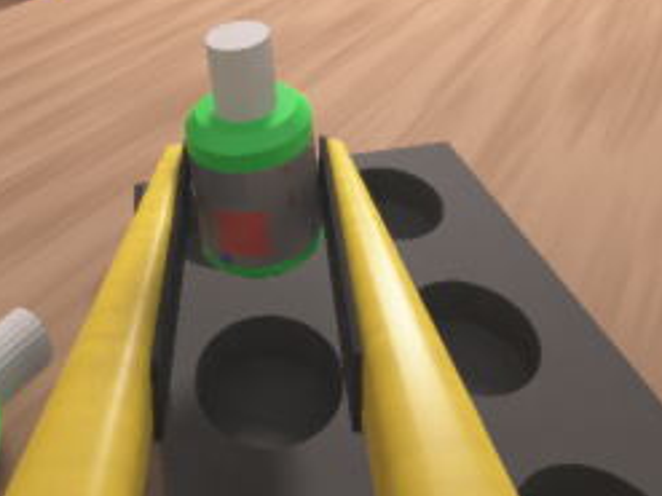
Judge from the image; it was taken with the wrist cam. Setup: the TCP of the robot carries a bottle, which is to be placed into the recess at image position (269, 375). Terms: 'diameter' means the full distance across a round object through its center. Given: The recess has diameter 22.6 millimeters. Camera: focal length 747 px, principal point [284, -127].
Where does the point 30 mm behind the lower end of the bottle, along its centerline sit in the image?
[242, 77]

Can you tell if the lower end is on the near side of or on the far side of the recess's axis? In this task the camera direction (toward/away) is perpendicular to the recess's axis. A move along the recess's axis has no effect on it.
Far side

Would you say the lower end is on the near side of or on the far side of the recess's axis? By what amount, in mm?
Far side, 13.4 mm

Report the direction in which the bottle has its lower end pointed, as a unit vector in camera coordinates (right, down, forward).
[0.11, 0.97, 0.23]

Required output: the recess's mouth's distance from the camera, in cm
13.6 cm

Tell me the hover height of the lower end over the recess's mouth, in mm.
12.5 mm

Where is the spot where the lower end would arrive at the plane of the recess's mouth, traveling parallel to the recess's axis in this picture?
[262, 304]

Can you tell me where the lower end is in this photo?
[264, 241]

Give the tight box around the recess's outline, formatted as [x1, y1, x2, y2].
[194, 315, 344, 448]
